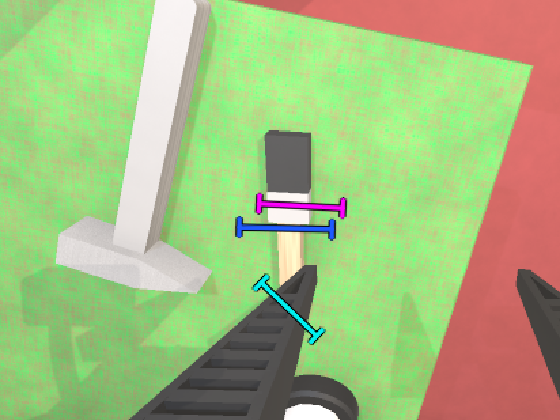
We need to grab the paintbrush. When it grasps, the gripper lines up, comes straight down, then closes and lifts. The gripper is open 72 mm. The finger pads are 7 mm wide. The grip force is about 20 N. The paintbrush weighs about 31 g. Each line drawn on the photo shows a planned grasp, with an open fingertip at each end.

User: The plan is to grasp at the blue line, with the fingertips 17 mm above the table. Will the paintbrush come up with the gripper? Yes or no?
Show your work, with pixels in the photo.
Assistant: Open fingertips: (239, 227) and (331, 229)
Way in: clear.
Between the pads: nothing. They close 4 mm short of it.
Answer: No
